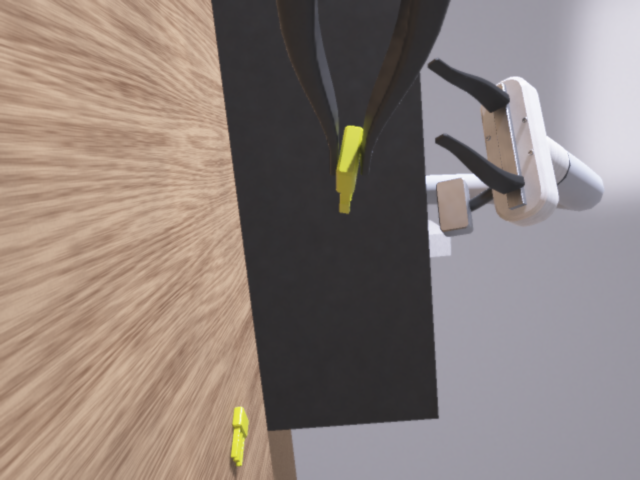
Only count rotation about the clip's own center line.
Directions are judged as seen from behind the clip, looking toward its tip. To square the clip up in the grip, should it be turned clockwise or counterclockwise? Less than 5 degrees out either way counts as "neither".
counterclockwise
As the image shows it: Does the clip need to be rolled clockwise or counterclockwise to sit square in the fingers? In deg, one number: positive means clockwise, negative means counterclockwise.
-9
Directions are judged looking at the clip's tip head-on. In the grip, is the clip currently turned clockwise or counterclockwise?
counterclockwise
